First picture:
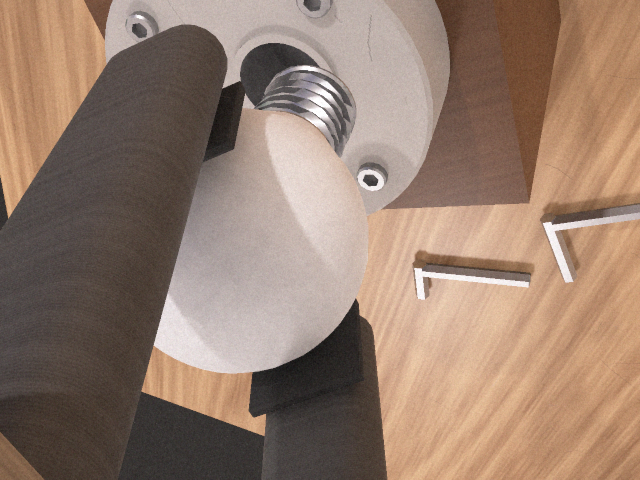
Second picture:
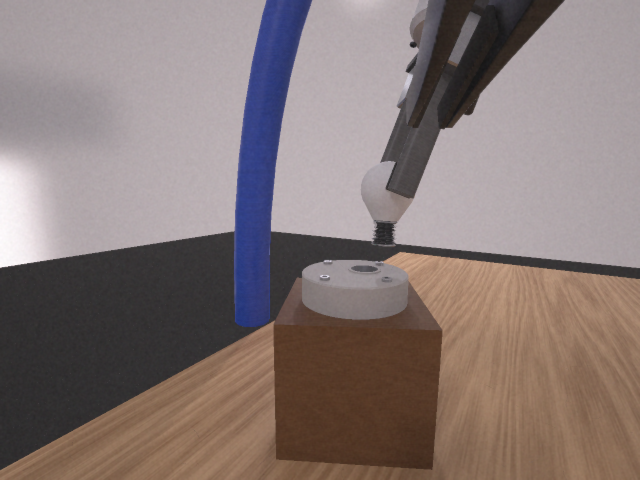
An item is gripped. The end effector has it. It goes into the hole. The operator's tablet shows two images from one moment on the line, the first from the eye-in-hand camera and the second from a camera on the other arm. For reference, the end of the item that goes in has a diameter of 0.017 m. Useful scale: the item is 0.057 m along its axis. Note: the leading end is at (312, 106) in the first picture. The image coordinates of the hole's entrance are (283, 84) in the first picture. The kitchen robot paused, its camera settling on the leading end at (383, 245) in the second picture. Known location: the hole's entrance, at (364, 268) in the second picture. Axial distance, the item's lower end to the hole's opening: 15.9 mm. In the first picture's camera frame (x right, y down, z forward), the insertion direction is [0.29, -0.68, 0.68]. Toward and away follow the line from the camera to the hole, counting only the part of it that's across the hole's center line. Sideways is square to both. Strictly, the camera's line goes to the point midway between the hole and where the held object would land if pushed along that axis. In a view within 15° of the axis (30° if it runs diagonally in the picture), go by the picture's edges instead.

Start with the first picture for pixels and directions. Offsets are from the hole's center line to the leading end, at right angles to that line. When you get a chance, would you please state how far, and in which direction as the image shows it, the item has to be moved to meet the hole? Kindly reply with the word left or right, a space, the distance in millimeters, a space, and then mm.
left 6.6 mm
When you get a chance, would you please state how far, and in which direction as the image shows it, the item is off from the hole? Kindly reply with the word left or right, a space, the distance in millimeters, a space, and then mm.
right 6.6 mm
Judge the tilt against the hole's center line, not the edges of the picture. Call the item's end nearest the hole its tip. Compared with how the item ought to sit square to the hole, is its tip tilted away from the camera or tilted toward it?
Away from the camera
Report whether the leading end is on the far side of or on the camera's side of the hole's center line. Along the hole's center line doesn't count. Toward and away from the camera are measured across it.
camera's side
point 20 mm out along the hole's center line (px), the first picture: (248, 144)
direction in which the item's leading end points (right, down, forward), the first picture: [0.26, -0.61, 0.75]
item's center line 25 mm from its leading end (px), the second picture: (386, 209)
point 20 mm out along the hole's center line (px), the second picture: (365, 240)
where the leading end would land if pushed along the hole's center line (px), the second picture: (382, 267)
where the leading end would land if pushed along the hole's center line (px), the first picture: (336, 59)
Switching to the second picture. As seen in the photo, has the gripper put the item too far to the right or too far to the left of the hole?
It has put it too far to the right.
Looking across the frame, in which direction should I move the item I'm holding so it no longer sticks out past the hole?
To the left.
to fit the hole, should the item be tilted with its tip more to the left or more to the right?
right
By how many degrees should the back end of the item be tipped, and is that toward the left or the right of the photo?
3°, toward the left.
